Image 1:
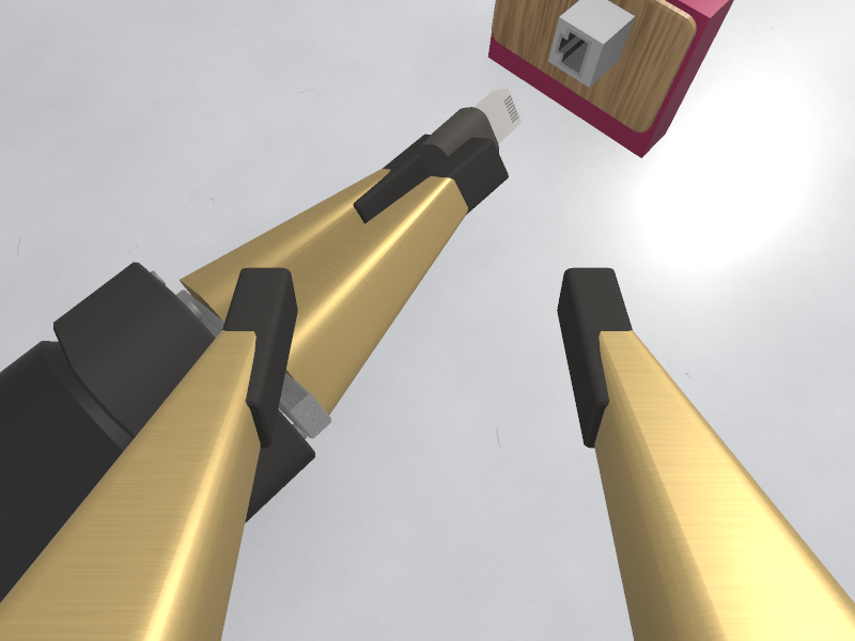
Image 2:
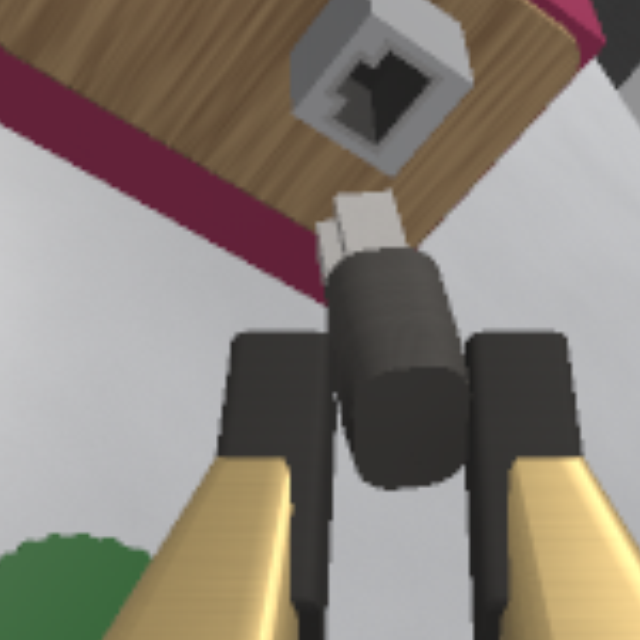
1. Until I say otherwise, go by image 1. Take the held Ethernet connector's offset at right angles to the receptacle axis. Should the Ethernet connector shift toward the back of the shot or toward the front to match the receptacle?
Toward the front
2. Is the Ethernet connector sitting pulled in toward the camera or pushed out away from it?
Pushed out away from the camera, 3.9 mm.
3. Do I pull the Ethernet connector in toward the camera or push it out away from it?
Pull it in toward the camera, 3.9 mm.
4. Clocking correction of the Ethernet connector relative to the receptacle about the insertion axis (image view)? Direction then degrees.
CW 38 deg
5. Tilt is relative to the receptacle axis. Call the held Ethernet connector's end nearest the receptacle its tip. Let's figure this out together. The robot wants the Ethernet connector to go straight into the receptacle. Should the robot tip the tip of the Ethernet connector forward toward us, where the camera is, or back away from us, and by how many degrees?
Forward toward us, 5 degrees.
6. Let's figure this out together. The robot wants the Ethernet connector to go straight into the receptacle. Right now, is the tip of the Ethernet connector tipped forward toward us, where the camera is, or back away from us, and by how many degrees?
Back away from us, 5 degrees.
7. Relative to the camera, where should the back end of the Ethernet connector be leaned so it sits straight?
Away from the camera
